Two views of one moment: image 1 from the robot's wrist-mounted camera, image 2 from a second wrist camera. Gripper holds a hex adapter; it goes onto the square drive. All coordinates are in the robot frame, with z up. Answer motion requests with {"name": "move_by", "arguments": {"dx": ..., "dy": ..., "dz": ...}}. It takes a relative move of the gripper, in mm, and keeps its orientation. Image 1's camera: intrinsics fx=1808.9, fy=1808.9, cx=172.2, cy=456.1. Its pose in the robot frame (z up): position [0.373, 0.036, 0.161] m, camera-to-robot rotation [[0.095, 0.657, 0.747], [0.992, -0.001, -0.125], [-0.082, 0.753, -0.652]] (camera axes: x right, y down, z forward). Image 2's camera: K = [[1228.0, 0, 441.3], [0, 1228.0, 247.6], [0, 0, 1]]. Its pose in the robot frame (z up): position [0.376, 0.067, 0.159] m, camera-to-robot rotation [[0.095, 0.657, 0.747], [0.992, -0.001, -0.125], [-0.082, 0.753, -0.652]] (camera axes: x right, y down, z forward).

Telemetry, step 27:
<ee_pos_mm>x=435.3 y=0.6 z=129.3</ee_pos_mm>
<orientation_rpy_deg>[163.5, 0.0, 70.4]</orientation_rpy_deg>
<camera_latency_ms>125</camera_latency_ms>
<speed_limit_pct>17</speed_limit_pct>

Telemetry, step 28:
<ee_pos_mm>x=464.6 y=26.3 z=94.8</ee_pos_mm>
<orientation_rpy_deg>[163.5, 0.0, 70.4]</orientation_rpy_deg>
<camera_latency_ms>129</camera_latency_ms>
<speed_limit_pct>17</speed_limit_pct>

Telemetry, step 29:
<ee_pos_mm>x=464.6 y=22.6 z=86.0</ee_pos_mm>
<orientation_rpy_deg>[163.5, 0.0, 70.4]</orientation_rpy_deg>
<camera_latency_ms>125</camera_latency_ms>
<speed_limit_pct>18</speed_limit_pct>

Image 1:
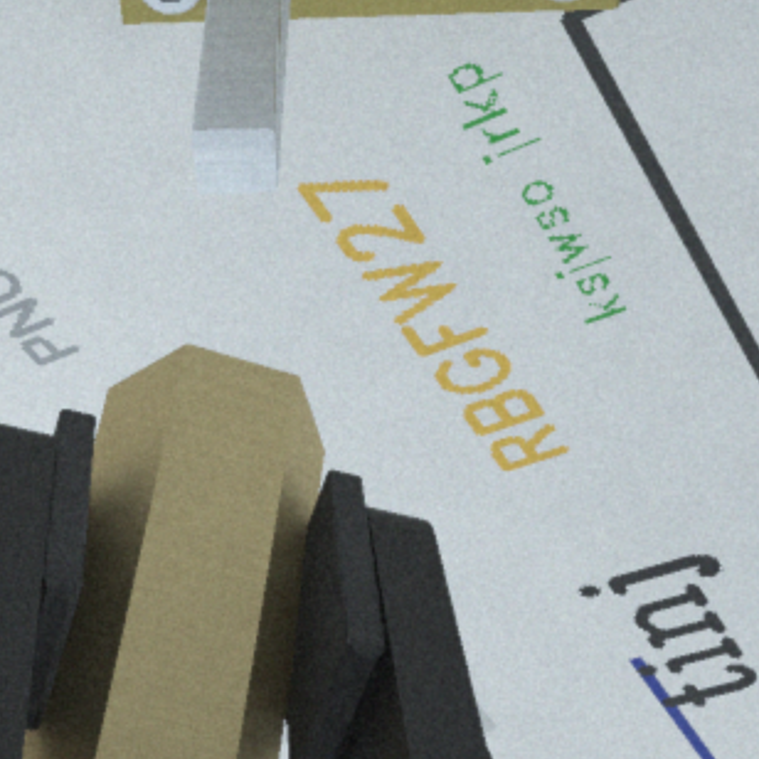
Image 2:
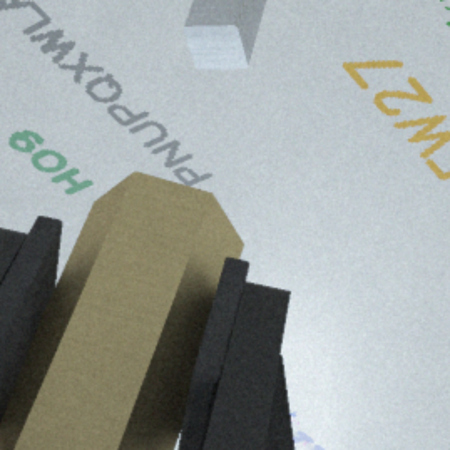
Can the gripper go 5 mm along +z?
{"name": "move_by", "arguments": {"dx": 0.0, "dy": 0.0, "dz": 5.0}}
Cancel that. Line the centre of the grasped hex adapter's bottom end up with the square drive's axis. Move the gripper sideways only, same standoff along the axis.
{"name": "move_by", "arguments": {"dx": -1.3, "dy": -0.2, "dz": 0.0}}
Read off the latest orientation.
[163.5, 0.0, 70.4]
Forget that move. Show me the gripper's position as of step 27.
x=435.3 y=0.6 z=129.3
